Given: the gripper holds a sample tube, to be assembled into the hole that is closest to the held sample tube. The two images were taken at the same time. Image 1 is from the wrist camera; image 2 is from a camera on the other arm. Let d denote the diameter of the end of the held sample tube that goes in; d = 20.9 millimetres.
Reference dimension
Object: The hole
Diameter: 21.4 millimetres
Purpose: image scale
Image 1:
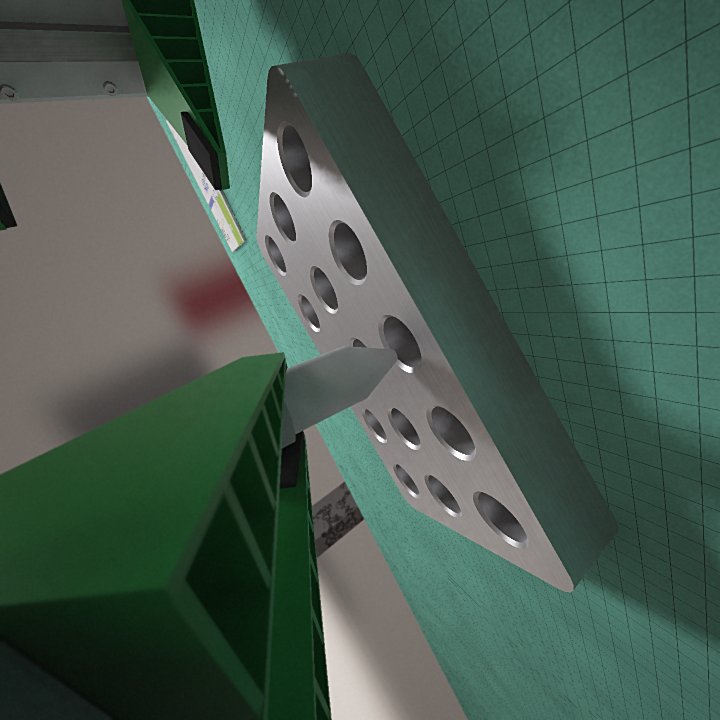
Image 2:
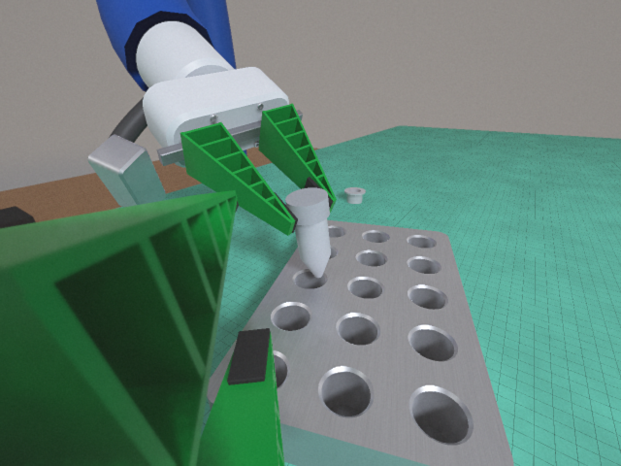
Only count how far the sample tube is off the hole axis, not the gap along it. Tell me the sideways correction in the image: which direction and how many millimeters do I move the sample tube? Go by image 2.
Left, 6.0 mm
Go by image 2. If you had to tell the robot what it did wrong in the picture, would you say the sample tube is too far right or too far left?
I'd say it's too far right.
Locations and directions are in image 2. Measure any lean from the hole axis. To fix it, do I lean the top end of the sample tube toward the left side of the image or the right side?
Right side
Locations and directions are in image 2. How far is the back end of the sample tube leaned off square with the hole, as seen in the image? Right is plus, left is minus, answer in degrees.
-7°
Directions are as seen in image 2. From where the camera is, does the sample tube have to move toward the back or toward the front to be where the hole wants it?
front
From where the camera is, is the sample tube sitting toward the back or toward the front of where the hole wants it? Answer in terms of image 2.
back
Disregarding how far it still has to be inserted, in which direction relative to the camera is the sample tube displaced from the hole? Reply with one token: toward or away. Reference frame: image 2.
away
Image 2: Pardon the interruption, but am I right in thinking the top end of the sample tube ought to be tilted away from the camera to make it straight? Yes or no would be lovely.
Yes
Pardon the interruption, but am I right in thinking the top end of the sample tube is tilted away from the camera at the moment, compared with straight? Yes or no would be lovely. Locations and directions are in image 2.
No
